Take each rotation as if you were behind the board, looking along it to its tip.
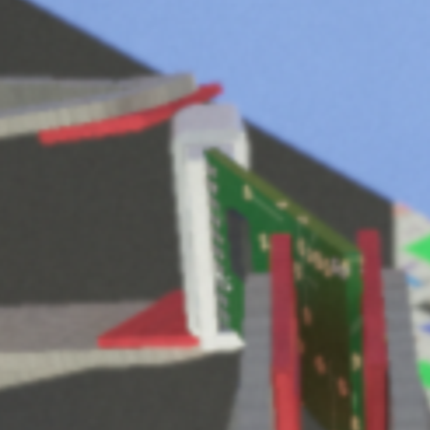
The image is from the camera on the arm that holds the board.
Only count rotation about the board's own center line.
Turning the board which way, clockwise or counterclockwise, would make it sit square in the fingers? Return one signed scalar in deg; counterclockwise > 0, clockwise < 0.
-1.7

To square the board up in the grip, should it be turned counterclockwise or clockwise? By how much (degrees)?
1.7 degrees clockwise
